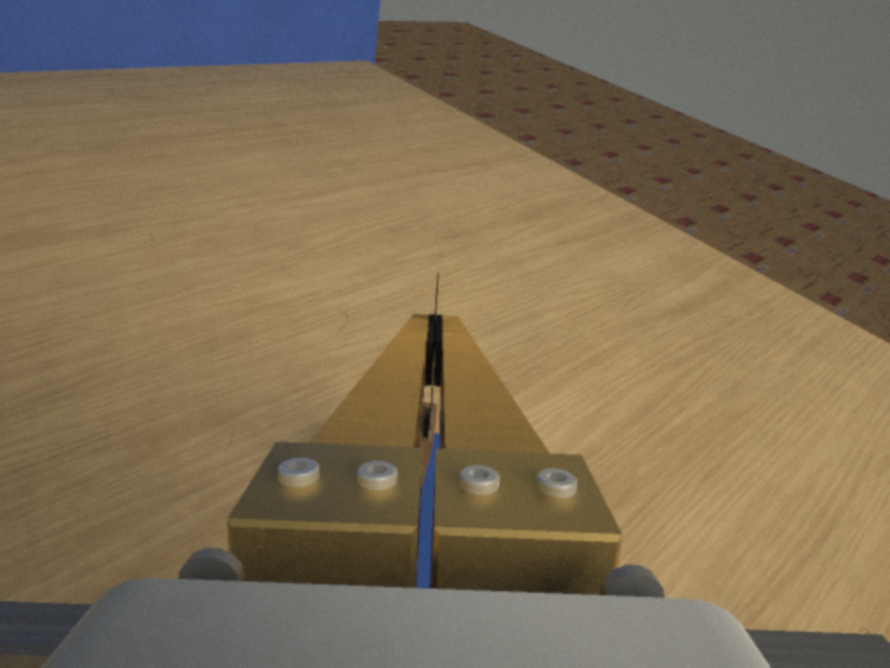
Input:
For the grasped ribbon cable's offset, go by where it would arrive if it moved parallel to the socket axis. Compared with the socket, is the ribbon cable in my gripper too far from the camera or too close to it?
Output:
It's too close to the camera.
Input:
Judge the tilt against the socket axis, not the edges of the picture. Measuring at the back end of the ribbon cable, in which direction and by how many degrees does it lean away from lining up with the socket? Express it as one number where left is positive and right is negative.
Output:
+8°
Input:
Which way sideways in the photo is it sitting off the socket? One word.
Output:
right
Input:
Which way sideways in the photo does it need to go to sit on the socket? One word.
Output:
left
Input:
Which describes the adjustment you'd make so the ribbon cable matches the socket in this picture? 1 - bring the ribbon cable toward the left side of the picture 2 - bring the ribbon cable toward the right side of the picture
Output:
1
